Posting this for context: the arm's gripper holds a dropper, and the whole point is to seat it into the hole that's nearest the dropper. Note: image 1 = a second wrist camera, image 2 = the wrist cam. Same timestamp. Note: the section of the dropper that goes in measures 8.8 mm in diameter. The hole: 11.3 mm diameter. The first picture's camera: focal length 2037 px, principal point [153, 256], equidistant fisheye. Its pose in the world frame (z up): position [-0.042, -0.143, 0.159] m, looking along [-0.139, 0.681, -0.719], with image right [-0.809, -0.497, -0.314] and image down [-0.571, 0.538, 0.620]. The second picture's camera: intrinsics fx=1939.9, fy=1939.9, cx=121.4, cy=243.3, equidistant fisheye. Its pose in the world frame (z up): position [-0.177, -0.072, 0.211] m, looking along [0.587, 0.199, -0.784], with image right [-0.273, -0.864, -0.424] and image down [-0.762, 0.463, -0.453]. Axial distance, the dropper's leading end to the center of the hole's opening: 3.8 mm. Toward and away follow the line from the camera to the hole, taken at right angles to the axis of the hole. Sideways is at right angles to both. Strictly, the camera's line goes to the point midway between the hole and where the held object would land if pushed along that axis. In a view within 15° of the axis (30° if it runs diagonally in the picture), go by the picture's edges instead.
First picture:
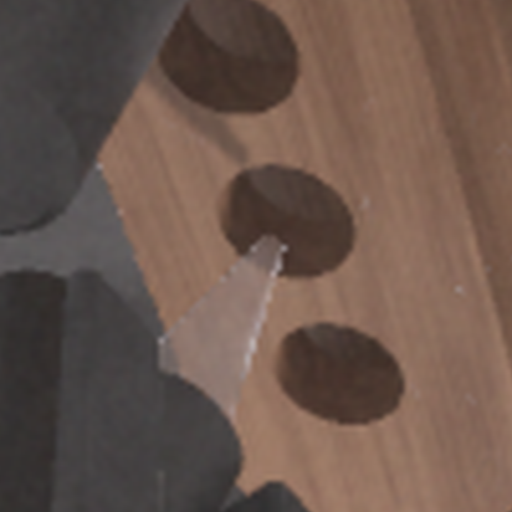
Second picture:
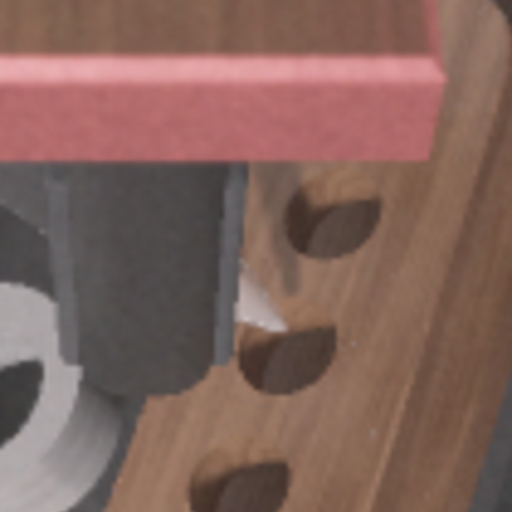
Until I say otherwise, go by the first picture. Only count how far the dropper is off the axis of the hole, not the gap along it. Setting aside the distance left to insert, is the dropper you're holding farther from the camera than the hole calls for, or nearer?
Nearer
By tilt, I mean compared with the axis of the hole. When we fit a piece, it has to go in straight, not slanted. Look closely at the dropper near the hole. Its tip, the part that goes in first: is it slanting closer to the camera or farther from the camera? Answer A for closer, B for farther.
A
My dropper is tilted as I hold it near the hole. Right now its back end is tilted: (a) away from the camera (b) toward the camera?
a
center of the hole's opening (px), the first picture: [285, 222]
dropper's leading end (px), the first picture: [272, 244]
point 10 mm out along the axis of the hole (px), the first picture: [249, 304]
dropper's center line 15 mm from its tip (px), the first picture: [190, 382]
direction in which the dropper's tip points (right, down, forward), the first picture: [0.43, -0.66, 0.61]
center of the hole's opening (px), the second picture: [287, 346]
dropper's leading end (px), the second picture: [278, 324]
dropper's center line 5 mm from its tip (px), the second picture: [254, 305]
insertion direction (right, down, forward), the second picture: [0.42, 0.45, 0.78]
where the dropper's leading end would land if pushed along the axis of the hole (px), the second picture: [291, 339]
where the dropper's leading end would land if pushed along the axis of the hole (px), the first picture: [286, 214]
